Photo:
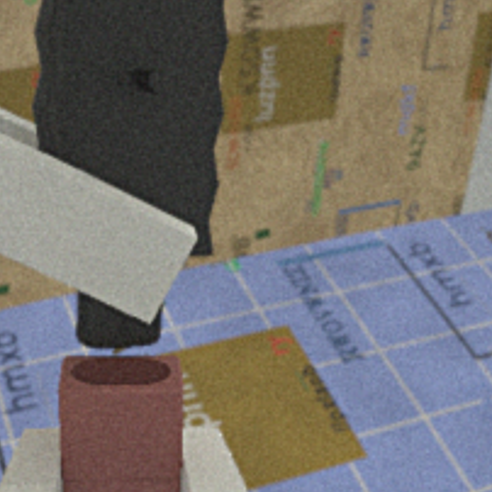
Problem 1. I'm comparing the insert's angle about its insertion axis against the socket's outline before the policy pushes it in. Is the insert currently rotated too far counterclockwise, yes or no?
Yes.
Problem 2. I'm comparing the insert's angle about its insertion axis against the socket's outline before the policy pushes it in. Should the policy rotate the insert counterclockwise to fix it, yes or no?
No.
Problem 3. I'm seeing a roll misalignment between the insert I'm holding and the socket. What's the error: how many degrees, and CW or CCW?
24° CCW
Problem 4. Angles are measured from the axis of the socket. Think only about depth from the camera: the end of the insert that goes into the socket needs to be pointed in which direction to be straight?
Away from the camera
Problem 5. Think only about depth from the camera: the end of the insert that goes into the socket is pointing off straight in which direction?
Toward the camera
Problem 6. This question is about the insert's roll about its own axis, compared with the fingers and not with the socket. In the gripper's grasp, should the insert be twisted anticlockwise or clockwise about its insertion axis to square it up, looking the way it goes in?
Clockwise
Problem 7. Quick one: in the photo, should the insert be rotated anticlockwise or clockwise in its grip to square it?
It should be rotated clockwise in its grip.
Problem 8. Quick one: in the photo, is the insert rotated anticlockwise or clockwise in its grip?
It's rotated anticlockwise in its grip.
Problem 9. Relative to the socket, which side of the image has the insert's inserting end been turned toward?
Left
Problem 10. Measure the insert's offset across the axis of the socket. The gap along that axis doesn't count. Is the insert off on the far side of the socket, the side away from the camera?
Yes
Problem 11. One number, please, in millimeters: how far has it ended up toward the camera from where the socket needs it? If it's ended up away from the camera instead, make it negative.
-4.0 mm
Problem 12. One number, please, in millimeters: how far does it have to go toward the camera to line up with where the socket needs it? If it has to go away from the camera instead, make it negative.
+4.0 mm
